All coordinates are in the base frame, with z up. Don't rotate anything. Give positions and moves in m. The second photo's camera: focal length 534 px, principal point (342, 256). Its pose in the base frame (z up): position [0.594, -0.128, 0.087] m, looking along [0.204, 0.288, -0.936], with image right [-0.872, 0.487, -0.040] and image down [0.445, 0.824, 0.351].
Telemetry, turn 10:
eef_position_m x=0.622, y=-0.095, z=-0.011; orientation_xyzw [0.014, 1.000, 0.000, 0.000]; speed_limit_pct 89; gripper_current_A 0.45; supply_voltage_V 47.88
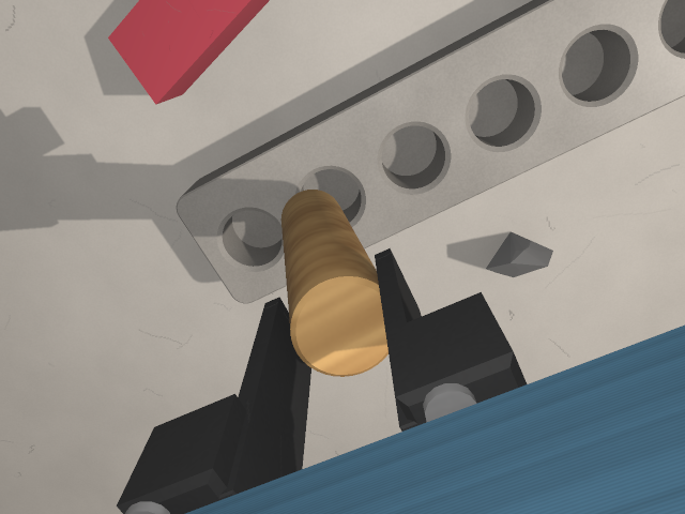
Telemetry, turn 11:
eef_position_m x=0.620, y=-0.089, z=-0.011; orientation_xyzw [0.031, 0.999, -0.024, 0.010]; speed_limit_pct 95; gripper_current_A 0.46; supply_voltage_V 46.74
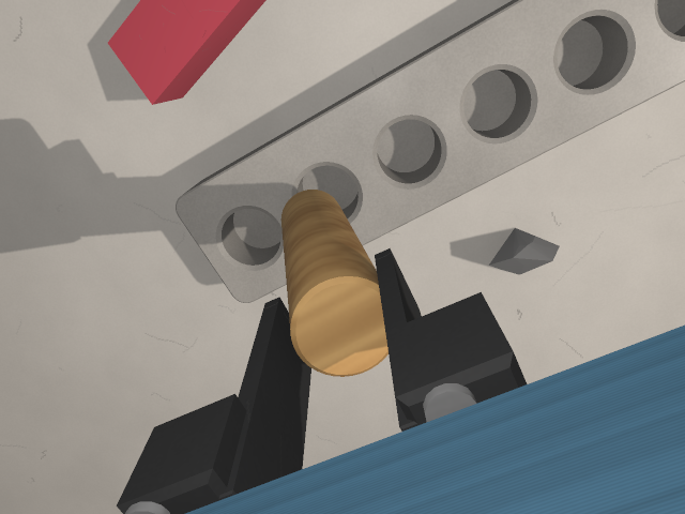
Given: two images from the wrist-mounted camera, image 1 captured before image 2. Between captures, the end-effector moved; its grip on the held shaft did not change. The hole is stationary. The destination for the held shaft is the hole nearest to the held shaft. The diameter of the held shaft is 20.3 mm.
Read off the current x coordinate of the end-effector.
0.620
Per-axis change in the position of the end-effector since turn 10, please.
x=-0.002, y=0.006, z=0.000
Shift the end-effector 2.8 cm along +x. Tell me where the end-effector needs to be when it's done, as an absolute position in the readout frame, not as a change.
x=0.648, y=-0.089, z=-0.011
